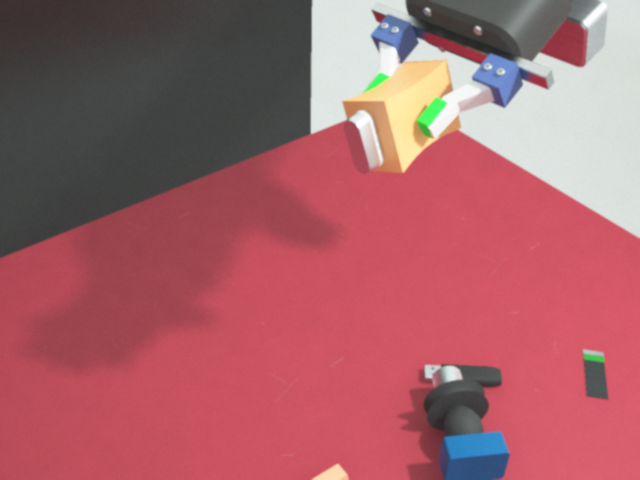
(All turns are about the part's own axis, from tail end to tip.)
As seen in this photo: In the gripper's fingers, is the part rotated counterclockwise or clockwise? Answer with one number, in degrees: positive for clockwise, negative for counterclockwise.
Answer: -19.2
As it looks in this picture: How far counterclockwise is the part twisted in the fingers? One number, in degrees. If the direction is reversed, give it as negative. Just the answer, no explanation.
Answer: 19.2
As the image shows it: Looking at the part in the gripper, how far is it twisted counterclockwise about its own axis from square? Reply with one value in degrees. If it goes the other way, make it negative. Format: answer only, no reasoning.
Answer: 19.2
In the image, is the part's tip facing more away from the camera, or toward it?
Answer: Toward
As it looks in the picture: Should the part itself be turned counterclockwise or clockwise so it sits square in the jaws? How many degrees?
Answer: Clockwise, 19.2°
